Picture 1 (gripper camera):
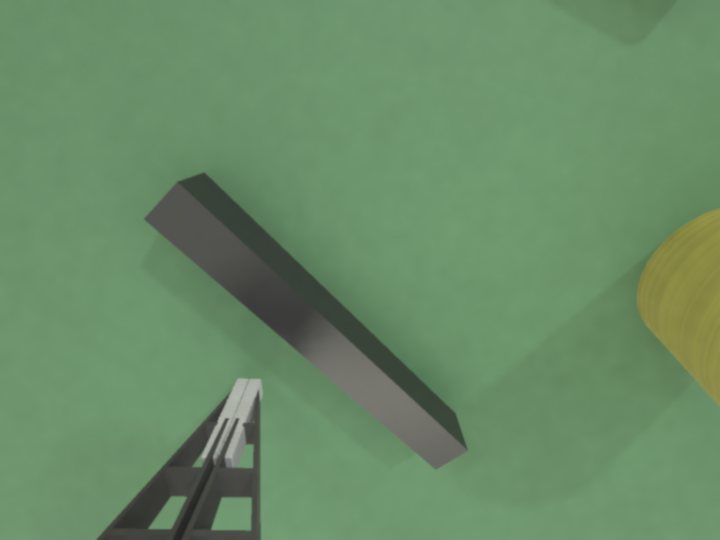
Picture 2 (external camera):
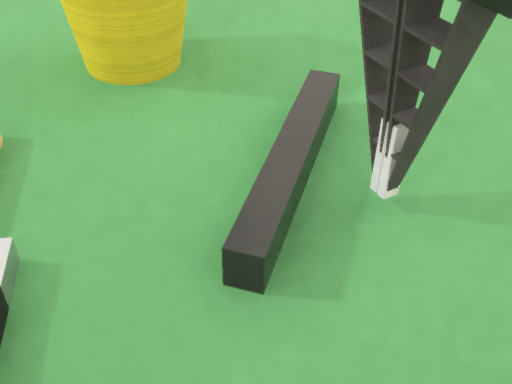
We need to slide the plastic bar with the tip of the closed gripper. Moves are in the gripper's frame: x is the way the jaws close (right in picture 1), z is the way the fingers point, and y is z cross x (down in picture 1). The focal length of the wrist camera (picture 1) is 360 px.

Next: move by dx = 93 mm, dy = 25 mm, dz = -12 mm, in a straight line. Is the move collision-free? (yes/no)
no
